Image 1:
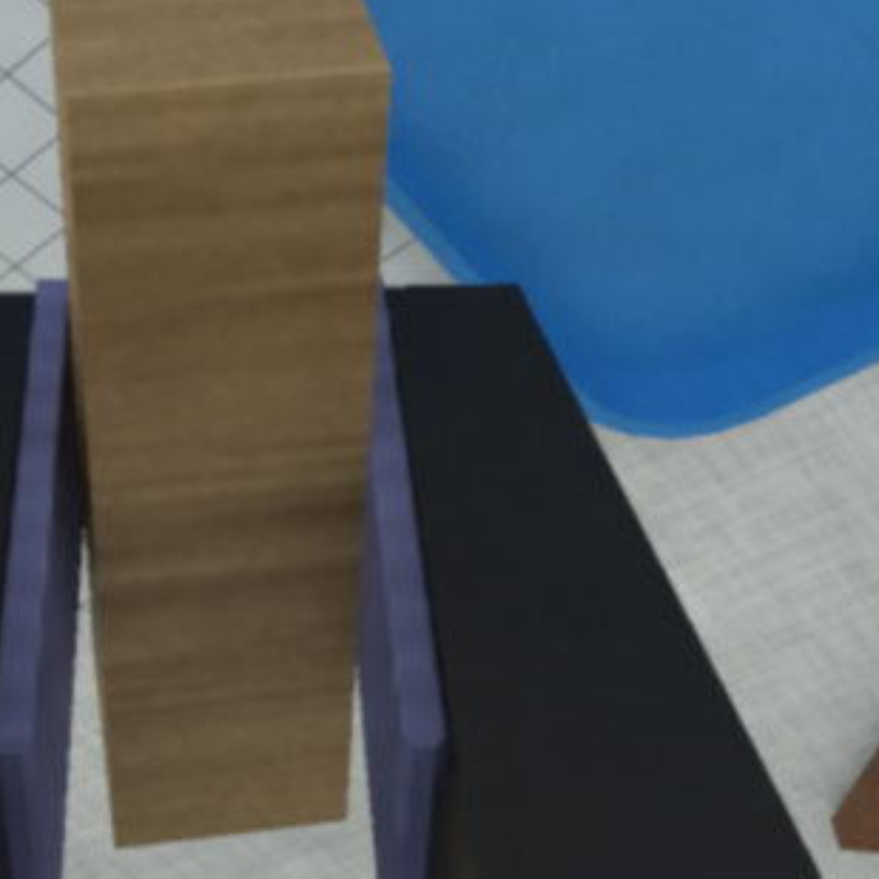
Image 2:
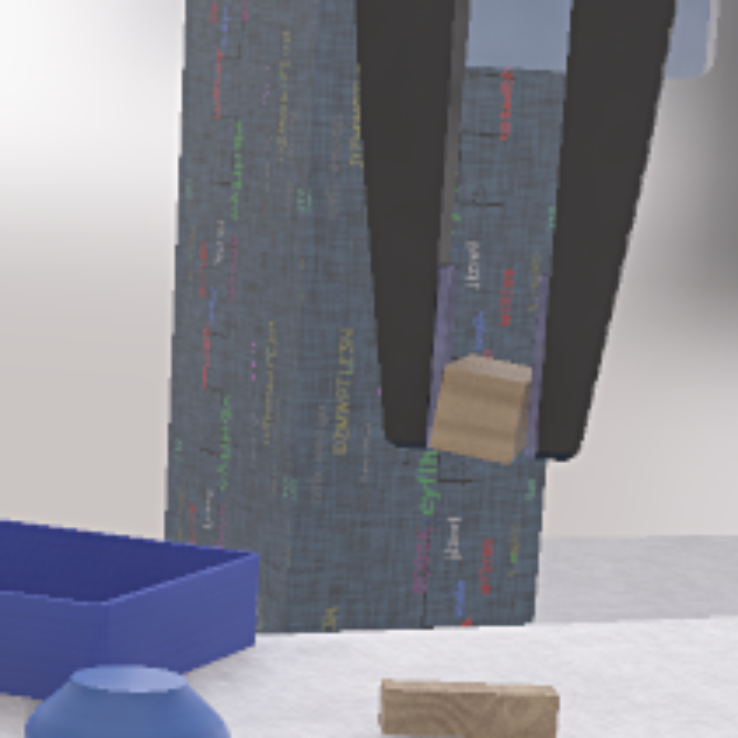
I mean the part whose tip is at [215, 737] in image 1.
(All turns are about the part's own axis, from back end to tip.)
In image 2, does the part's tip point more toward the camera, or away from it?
toward
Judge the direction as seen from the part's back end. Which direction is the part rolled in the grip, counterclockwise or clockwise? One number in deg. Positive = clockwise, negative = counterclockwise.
-7
